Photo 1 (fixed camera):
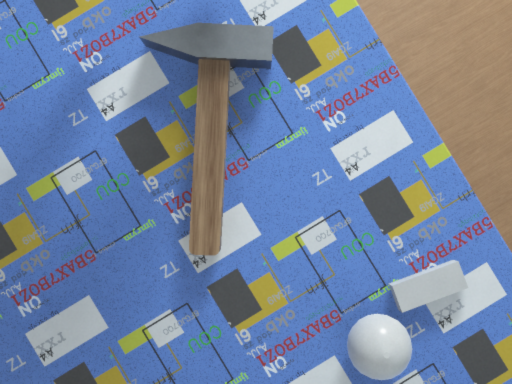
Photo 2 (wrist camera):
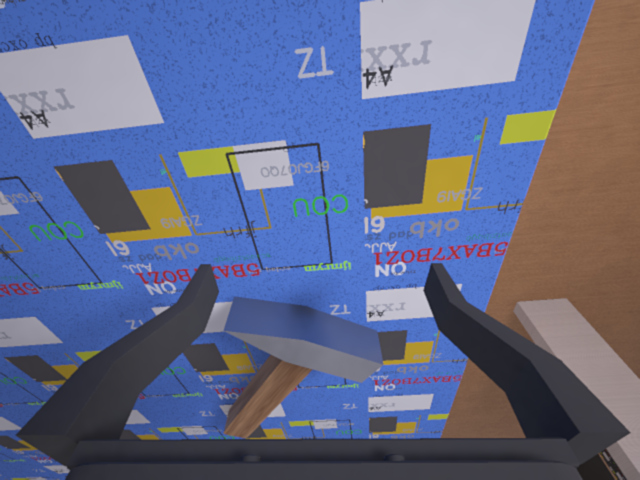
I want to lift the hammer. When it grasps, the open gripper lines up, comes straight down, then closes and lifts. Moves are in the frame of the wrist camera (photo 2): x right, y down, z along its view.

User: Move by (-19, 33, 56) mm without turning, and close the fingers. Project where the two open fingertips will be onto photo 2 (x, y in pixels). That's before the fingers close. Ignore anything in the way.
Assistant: (217, 317) and (365, 316)

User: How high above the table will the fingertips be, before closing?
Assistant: 13 mm

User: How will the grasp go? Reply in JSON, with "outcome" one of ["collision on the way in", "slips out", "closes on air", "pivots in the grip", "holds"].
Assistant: {"outcome": "pivots in the grip"}
